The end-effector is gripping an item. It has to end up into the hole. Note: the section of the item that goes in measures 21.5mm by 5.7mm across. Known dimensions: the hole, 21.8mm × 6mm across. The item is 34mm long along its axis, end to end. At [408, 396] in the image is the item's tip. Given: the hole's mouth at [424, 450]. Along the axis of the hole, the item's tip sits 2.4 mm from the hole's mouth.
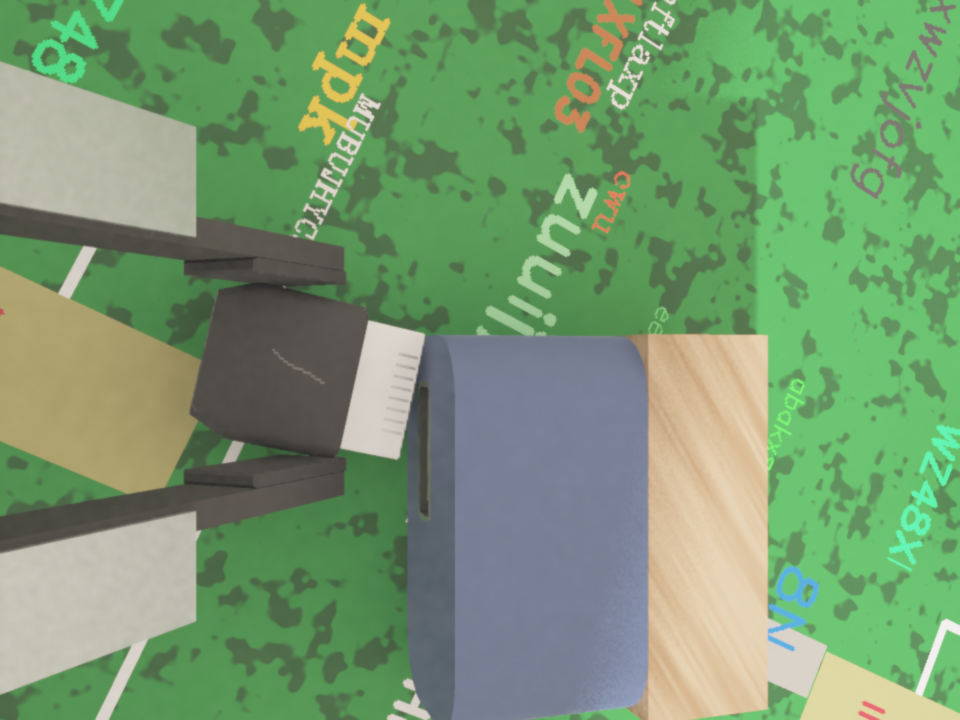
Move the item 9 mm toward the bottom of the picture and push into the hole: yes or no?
No. Tilt the item's rear end 13° toward the bottom of the picture, pivoting on its leading end. Then make that move, and push it straight in.
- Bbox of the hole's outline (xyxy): [419, 386, 428, 517]
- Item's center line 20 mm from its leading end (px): [292, 370]
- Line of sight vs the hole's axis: 75°
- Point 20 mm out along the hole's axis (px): [305, 454]
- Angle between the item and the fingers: 50°
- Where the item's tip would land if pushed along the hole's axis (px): [422, 395]
